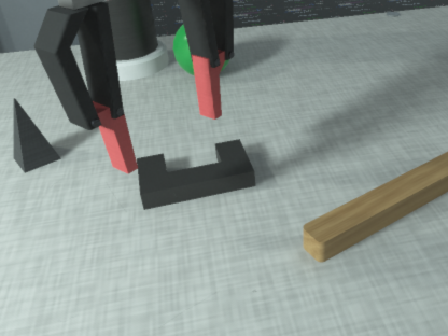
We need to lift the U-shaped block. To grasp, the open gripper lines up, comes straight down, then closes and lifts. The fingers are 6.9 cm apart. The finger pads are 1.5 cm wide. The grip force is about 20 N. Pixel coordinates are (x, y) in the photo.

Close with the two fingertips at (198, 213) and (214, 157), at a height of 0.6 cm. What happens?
A finger hits the U-shaped block on the way in.
